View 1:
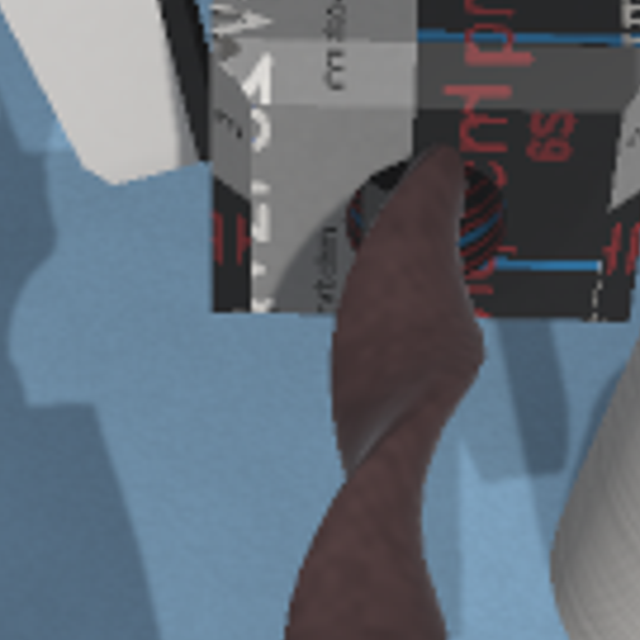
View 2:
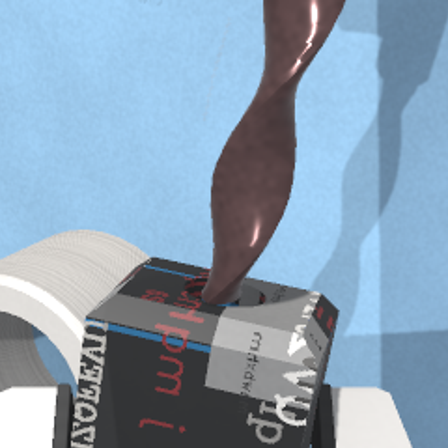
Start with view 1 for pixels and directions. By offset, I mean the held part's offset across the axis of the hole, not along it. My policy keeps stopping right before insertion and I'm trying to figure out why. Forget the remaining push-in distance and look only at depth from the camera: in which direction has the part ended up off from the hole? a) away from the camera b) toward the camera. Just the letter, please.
b
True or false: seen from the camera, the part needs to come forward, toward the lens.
False
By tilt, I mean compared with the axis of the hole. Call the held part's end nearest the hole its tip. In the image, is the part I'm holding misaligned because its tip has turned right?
Yes
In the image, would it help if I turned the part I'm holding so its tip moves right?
No
